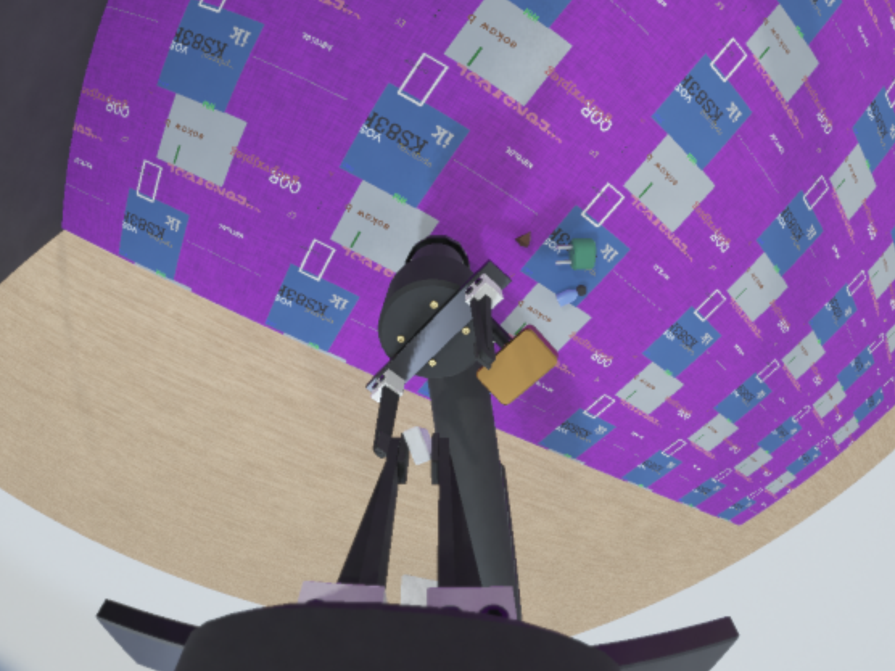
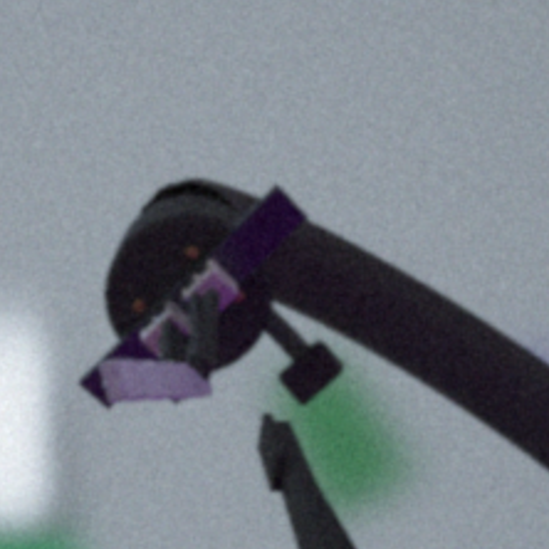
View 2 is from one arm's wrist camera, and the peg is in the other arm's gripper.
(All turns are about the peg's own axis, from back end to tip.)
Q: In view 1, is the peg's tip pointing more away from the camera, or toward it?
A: away

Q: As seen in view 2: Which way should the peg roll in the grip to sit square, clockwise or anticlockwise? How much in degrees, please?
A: 22° anticlockwise

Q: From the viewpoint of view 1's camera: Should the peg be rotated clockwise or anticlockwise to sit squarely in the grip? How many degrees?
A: 22° clockwise

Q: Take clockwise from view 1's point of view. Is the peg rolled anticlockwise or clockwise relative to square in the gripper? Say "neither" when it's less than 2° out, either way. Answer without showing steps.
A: anticlockwise

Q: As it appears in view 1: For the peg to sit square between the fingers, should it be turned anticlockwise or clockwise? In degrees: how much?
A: 22° clockwise
